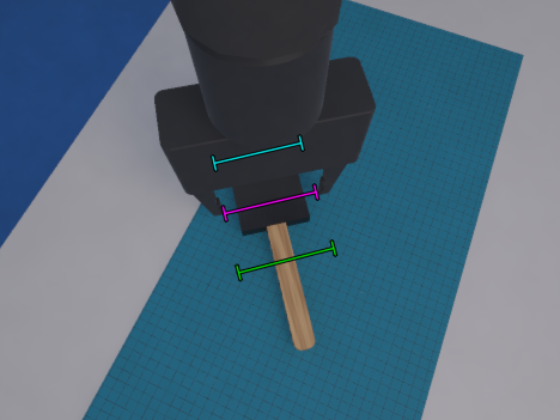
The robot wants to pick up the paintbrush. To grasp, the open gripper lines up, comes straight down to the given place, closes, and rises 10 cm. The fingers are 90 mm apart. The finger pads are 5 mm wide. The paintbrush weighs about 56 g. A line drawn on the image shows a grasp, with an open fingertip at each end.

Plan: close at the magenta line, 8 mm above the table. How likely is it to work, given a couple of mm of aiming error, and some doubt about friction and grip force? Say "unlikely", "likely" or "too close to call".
likely
